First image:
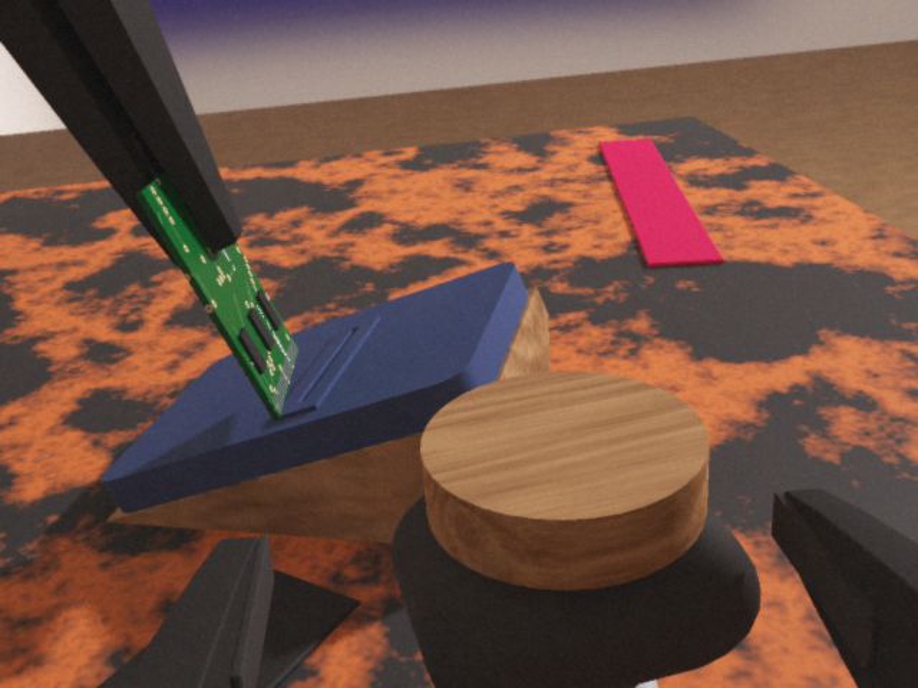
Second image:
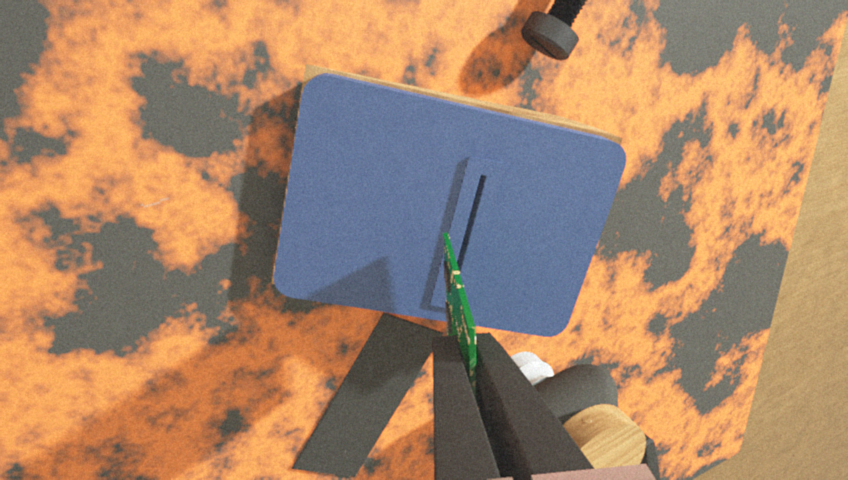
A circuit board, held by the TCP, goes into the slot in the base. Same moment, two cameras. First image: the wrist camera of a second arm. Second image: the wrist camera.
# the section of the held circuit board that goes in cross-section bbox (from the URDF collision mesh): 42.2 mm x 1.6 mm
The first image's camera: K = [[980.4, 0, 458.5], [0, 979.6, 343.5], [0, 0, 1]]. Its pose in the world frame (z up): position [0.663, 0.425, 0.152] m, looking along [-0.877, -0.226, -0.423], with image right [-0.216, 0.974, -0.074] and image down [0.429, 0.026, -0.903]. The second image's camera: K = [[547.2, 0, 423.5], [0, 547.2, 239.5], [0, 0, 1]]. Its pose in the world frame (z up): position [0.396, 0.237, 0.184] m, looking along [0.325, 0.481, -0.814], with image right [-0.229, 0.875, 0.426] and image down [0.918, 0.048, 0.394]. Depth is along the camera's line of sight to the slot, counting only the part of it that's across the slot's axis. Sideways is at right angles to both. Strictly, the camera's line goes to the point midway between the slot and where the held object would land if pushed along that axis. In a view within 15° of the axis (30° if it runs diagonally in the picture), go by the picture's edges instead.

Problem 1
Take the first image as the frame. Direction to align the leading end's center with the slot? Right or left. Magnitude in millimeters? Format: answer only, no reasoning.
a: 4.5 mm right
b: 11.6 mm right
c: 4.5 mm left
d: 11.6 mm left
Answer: b
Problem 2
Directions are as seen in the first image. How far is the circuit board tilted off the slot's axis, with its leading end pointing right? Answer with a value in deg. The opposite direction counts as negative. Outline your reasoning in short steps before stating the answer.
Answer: Leading end at x=287, y=382
50 mm back along its center line: x=177, y=199
If it were straight, that would be at x=187, y=194
The difference has a component of 10.9 px left
At about 4.53 px/mm, that's 10.9 / 4.53 = 2.4 mm
Its tail end leans asin(2.4 / 50) = 3° that way, so its leading end points right
=> +3
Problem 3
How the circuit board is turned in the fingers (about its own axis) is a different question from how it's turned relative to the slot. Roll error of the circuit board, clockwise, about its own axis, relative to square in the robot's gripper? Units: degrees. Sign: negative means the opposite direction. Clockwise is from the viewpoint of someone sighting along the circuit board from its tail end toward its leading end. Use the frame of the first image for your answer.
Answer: 0
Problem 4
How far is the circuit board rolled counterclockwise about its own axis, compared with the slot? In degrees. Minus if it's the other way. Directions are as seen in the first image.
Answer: +16
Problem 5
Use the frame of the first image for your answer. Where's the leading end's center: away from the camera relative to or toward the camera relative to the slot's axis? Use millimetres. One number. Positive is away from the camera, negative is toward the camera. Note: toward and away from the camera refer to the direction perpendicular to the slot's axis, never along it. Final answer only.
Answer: -14.2
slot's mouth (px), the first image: x=330, y=361
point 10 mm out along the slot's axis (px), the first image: x=312, y=328
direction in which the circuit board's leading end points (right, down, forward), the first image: [0.43, 0.83, 0.34]
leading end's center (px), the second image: x=447, y=291
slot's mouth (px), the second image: x=466, y=237
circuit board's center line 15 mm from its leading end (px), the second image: x=452, y=314
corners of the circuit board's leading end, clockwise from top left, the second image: x=442, y=233, x=447, y=232, x=451, y=344, x=447, y=345
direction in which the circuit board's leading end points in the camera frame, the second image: [-0.07, -0.38, 0.92]
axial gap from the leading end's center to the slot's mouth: 4.5 mm
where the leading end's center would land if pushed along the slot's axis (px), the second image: x=445, y=285
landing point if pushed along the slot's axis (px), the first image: x=296, y=398
